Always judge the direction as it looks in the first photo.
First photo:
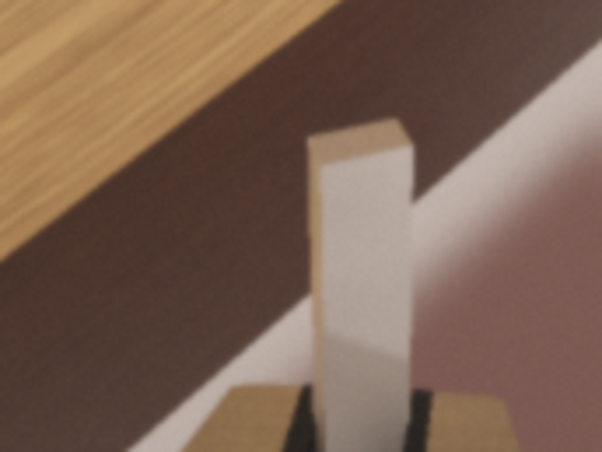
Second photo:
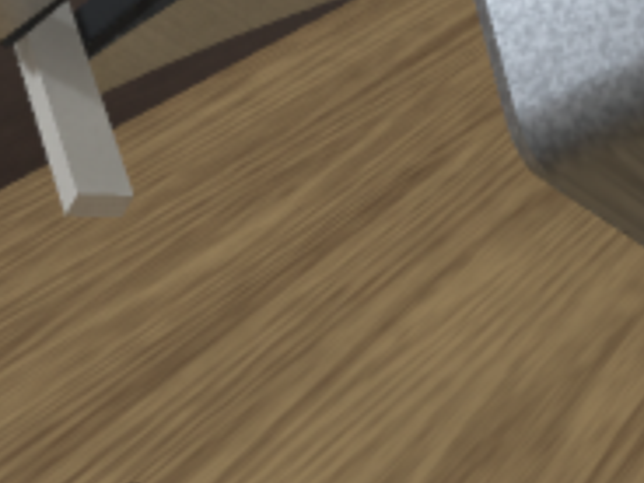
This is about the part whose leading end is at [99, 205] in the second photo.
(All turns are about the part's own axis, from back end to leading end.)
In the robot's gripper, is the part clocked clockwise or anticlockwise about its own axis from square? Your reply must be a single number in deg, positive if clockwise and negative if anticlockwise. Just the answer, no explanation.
-26

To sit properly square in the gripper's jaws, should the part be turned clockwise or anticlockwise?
clockwise
